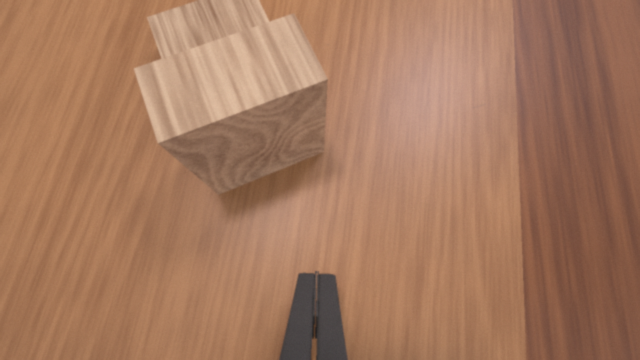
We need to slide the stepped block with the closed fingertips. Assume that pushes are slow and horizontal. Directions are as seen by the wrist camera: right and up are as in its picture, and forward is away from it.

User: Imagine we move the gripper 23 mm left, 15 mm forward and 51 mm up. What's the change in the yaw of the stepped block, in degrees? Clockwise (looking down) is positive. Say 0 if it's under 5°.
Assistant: 0

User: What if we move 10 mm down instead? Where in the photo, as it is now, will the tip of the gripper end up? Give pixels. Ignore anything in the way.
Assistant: [316, 309]
